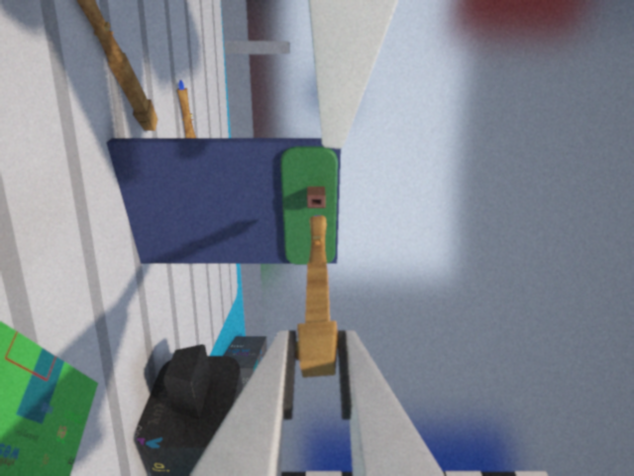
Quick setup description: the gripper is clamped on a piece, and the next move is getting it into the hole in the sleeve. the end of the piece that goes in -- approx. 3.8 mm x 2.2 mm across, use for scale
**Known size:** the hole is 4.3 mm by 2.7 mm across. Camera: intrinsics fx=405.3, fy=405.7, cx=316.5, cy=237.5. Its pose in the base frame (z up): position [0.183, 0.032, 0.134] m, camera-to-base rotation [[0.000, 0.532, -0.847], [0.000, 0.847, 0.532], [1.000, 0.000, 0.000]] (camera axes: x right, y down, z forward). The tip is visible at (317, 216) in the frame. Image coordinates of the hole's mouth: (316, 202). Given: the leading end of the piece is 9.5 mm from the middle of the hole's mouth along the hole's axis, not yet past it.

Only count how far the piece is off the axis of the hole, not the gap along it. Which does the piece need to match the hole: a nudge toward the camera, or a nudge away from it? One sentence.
It needs a nudge toward the camera.
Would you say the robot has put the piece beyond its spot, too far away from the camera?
Yes
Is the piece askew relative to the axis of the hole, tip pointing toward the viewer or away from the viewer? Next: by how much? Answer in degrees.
0.0°
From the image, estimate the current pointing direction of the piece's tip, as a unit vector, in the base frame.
[-1.00, 0.00, 0.00]
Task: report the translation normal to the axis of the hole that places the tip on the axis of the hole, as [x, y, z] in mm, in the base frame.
[0.0, -1.7, -0.7]
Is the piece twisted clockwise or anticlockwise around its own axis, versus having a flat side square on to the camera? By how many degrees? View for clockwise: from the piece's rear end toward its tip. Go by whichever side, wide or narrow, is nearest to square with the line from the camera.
Unclear from this view: probably between 18.0° clockwise and 12.0° anticlockwise. A closer look or another angle would help.
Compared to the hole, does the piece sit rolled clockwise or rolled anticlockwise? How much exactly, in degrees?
Hard to tell from this view: somewhere between 6.0° clockwise and 24.0° anticlockwise. I'd look again from closer, or from another side.
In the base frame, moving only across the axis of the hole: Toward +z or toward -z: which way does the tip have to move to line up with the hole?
-z
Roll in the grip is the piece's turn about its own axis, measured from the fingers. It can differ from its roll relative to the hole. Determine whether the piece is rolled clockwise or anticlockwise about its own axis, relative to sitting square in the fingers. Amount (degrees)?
Hard to tell from this view: somewhere between 7.0° clockwise and 23.0° anticlockwise. I'd look again from closer, or from another side.
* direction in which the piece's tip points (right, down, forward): [0.00, -0.53, 0.85]
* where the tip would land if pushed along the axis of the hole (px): (317, 205)
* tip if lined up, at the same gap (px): (316, 212)
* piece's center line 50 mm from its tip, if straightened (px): (318, 293)
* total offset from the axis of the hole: 1.9 mm
